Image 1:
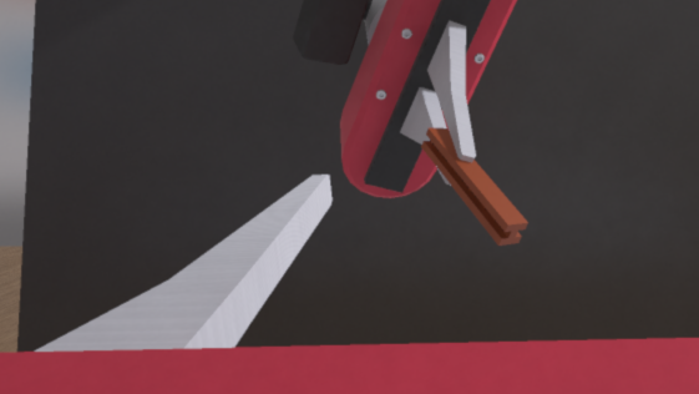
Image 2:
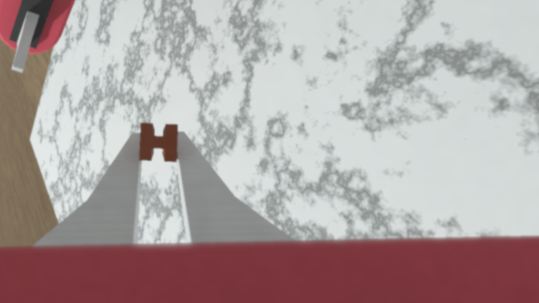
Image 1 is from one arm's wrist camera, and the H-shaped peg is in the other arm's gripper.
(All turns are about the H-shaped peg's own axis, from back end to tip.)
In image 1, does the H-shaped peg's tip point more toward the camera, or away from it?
toward
